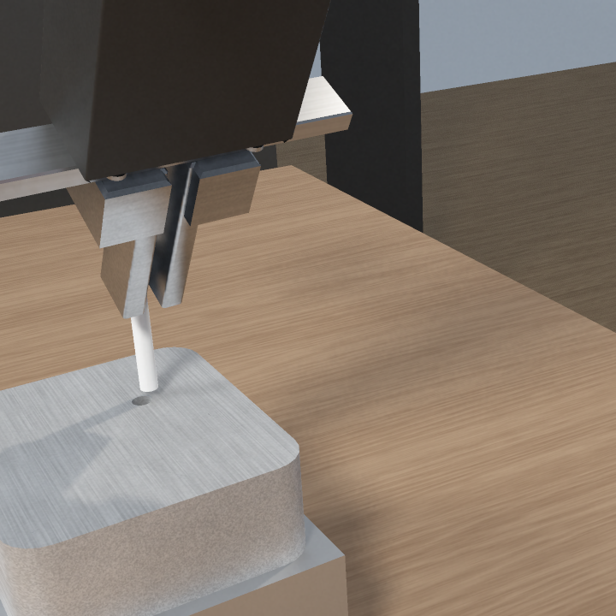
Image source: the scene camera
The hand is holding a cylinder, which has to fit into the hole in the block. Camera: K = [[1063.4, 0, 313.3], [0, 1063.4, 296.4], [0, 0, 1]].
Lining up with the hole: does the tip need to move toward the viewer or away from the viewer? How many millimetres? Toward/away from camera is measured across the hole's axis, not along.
toward, 2 mm

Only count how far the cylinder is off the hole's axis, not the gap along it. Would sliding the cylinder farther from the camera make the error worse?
Yes

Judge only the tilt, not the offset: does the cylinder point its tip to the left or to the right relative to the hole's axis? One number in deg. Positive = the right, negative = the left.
0

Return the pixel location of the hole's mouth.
[142, 400]

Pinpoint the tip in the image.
[149, 387]

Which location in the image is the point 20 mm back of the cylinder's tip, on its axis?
[140, 322]

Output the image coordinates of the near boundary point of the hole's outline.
[142, 405]

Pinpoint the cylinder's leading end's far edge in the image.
[148, 383]

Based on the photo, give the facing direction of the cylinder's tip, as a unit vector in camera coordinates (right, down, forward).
[0.06, 0.92, 0.38]

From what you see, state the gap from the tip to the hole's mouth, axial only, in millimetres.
3 mm

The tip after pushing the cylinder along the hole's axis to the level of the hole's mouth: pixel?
[150, 395]

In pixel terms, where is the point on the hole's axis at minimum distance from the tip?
[140, 392]
